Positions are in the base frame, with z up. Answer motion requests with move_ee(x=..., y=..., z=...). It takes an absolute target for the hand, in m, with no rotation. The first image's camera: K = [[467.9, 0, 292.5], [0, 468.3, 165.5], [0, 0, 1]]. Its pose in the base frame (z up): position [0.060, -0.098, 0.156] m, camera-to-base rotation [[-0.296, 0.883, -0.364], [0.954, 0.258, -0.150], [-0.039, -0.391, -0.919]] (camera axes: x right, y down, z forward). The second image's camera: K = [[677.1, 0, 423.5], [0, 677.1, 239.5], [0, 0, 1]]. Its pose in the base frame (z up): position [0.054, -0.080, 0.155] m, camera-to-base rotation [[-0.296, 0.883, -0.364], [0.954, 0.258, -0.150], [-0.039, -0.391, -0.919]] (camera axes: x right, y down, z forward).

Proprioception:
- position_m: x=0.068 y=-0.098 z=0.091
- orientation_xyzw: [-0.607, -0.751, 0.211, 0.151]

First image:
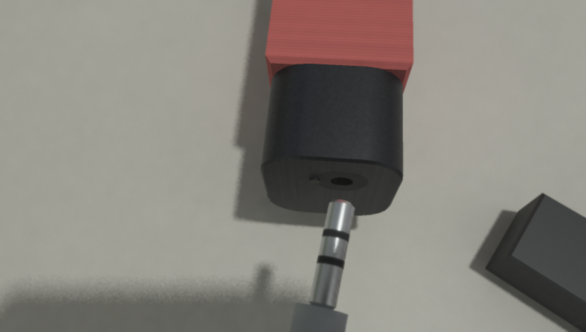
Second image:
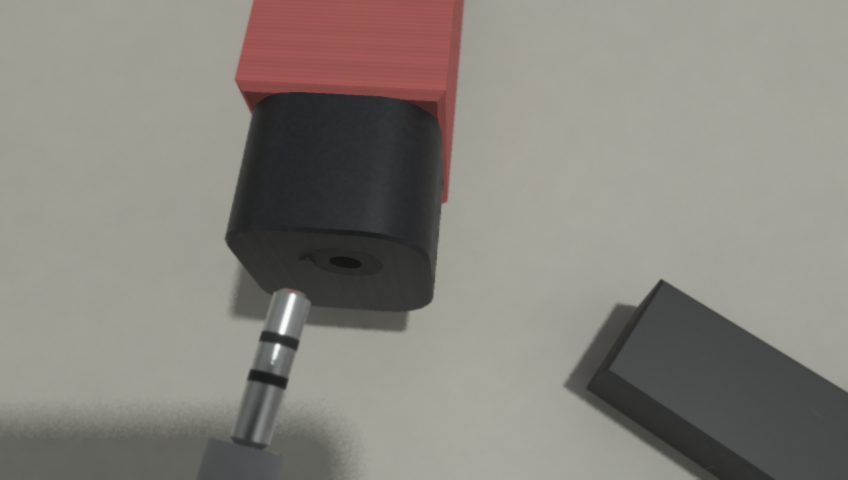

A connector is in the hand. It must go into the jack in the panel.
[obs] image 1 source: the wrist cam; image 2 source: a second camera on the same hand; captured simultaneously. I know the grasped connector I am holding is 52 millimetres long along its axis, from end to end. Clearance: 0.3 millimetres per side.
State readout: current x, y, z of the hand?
x=0.068 y=-0.098 z=0.091
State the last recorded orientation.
[-0.607, -0.751, 0.211, 0.151]
